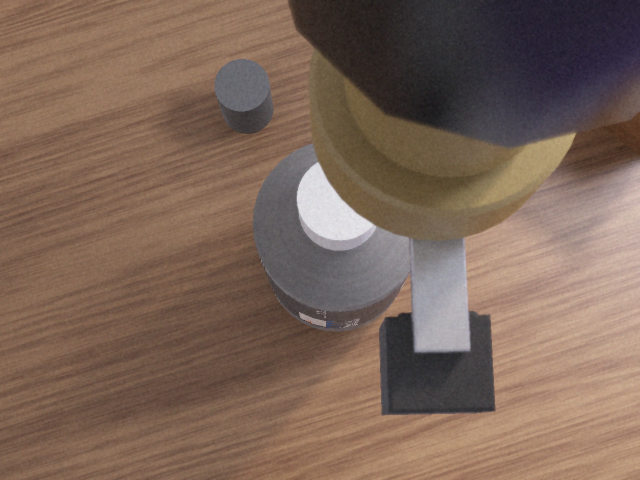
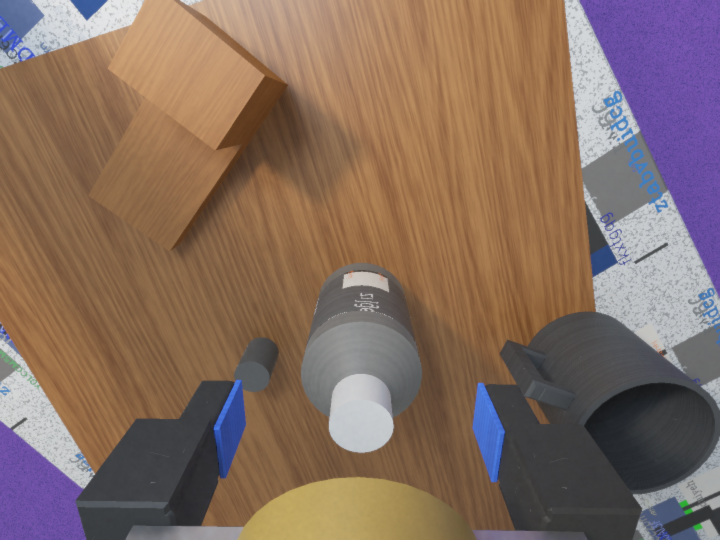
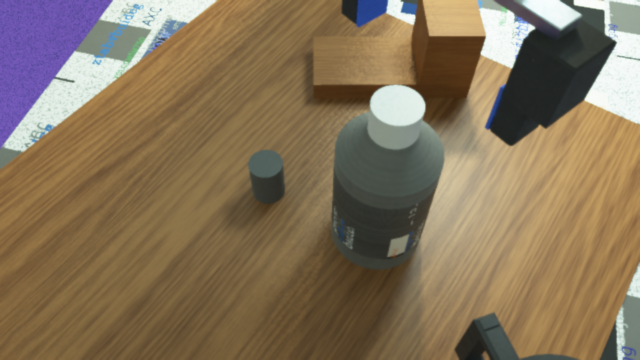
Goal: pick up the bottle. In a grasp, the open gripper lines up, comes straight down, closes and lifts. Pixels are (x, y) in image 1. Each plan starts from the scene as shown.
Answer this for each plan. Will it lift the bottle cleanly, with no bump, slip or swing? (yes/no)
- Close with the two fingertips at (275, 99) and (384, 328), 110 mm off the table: yes
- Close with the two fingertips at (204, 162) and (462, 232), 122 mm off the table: yes
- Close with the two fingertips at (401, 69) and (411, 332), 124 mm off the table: no
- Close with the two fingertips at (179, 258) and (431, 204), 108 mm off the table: yes
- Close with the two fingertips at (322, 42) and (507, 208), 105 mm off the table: no
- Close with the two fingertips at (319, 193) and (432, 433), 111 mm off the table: no
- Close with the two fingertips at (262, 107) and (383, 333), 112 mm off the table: yes
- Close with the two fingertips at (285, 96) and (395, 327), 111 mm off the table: yes
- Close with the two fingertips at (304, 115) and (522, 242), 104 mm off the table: no
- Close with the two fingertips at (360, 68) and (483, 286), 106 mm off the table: no
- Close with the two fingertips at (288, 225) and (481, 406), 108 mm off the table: no
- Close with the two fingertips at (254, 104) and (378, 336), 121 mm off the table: yes
